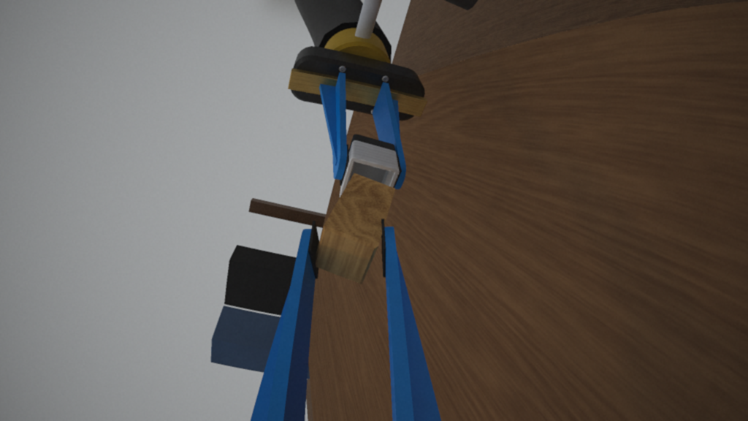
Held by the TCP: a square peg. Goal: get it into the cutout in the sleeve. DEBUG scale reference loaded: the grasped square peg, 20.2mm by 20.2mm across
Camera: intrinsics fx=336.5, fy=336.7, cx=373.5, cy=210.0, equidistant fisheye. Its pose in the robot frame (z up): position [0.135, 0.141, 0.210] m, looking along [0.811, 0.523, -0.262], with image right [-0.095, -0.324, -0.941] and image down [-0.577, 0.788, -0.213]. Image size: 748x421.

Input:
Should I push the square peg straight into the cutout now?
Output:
No. Tilt the square peg's tail end 11° to the right and 3° away from the viewer, pivoting on its tip. Then slide it straight in.

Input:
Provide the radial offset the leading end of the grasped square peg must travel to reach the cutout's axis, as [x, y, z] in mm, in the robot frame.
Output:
[0.0, 0.0, 0.0]

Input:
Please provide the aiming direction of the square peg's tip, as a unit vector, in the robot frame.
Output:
[0.96, -0.01, -0.29]

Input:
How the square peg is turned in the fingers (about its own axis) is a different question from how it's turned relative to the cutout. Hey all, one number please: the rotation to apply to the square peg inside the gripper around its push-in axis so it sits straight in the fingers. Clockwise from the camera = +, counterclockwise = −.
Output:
-19°

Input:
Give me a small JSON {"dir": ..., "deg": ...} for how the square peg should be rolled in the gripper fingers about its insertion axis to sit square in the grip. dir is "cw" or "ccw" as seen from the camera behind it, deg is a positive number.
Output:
{"dir": "ccw", "deg": 19}

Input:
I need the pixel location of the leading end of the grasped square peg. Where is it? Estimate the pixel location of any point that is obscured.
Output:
x=368, y=197

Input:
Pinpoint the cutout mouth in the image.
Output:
x=368, y=184

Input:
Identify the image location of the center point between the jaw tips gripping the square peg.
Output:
x=349, y=234

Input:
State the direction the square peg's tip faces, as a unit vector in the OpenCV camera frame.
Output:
[0.19, -0.50, 0.85]

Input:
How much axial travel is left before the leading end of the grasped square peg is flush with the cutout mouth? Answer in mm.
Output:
12.2 mm

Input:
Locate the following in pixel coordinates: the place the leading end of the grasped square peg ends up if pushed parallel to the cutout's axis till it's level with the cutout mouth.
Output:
x=368, y=184
